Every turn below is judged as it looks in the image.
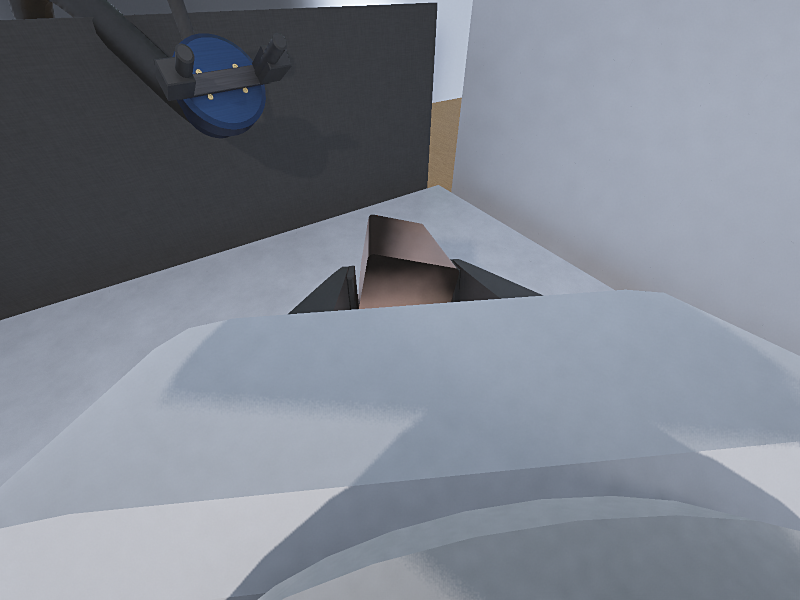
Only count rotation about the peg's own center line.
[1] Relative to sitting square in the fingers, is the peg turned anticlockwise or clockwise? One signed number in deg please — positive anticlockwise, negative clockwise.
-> -14.0
